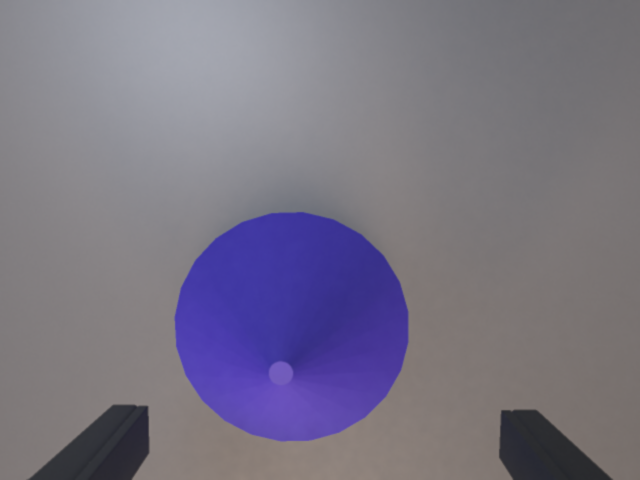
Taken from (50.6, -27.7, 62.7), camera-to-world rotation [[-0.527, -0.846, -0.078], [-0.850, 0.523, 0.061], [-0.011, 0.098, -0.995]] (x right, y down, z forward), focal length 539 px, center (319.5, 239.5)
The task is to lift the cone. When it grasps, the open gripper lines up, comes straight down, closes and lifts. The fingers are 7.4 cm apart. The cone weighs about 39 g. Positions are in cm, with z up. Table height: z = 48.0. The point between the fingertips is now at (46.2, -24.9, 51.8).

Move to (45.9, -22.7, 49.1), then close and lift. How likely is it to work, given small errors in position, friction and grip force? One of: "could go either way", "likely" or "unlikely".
unlikely
